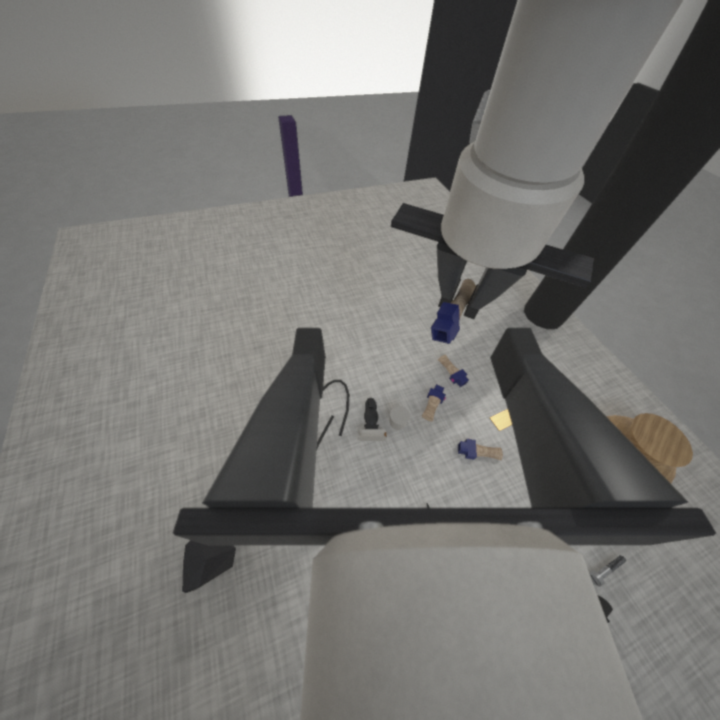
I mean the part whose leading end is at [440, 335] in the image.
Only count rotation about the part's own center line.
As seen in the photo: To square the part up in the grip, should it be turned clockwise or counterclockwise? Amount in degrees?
clockwise, 19°
